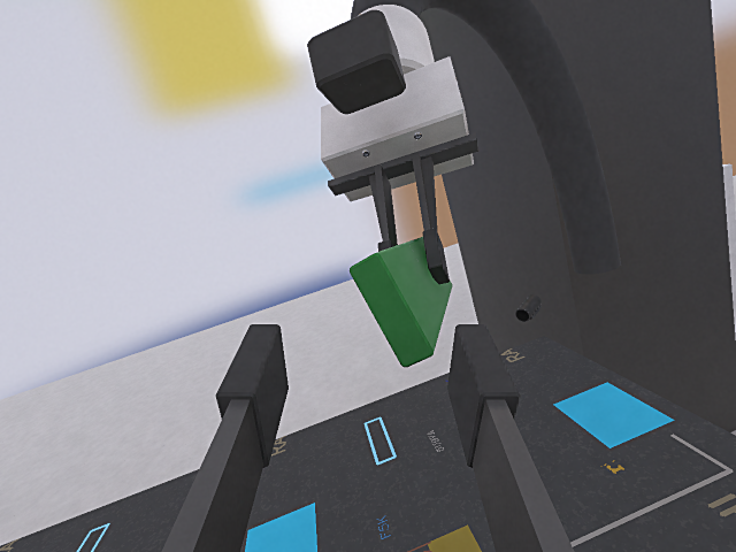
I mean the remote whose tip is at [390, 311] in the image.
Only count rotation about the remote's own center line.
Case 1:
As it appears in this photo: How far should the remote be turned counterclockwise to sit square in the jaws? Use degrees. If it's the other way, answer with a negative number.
-15
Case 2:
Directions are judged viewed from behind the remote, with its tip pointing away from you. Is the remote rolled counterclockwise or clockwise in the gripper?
Clockwise
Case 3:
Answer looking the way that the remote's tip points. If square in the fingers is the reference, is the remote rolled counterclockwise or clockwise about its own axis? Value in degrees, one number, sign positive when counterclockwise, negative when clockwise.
-15
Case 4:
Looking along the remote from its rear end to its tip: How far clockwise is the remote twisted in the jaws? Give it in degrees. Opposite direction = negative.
+15
